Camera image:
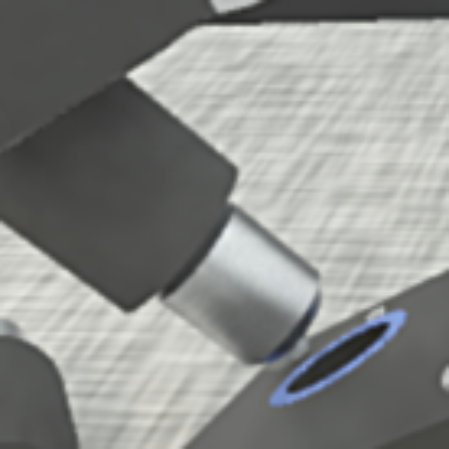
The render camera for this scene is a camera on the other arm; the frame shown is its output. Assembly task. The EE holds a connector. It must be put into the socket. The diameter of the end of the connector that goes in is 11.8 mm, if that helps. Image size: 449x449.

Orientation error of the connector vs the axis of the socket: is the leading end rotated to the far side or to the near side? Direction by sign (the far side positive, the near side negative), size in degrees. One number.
+8
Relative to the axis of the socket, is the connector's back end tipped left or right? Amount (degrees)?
17° left
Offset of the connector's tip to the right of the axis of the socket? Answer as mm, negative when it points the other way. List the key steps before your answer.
Leading end at x=294, y=327, socket at x=338, y=357
Gap along the axis ≈ 4.2 mm
Pushed straight in, it lands at x=318, y=363
Its miss has a component of 19.0 px left
Scale that way ≈ 10.17 px/mm
Offset = 19.0 / 10.17 = 1.9 mm
Answer: -1.9
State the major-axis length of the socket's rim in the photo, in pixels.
125
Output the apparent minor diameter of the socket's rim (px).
24
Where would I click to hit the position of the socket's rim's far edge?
x=331, y=348
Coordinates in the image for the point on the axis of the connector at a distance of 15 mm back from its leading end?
x=171, y=232
